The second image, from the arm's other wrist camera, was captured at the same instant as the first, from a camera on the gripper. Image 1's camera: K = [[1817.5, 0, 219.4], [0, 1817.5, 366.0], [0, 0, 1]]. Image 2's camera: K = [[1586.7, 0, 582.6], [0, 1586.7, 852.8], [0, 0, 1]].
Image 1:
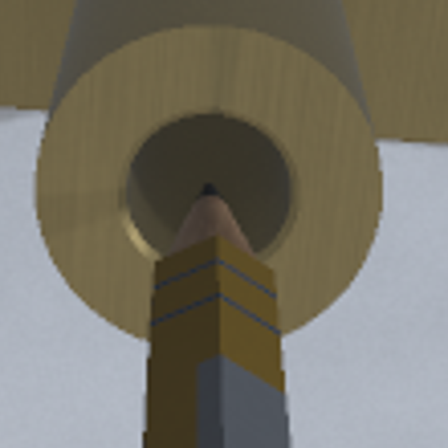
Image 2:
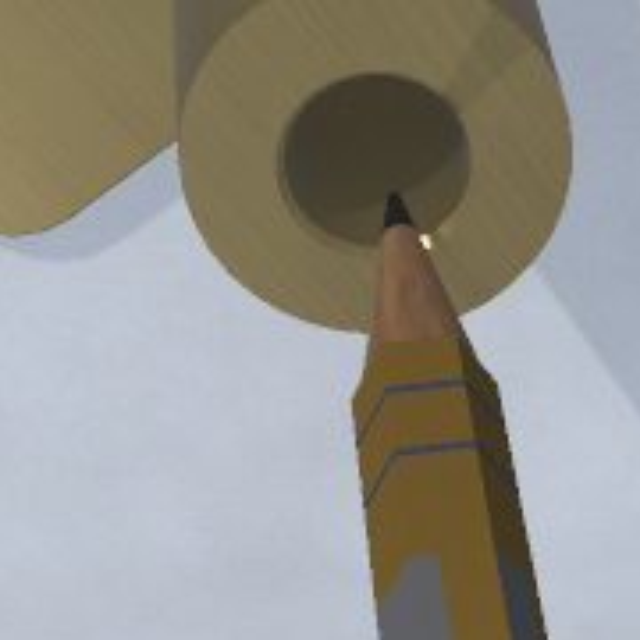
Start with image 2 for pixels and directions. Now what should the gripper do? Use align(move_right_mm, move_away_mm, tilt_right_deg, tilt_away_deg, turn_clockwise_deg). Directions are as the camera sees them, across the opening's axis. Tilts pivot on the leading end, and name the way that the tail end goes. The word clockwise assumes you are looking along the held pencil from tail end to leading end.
align(-0.6, -1.1, 0, 0, 0)
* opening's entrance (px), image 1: (208, 195)
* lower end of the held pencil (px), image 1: (209, 188)
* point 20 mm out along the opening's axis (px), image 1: (208, 304)
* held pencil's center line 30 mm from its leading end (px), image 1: (212, 366)
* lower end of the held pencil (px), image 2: (394, 198)
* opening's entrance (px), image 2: (379, 170)
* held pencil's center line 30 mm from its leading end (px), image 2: (442, 506)
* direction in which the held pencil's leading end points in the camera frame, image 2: [-0.16, -0.82, 0.55]
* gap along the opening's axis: 2 mm
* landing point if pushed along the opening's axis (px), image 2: (391, 183)
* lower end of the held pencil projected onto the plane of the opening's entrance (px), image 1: (209, 180)
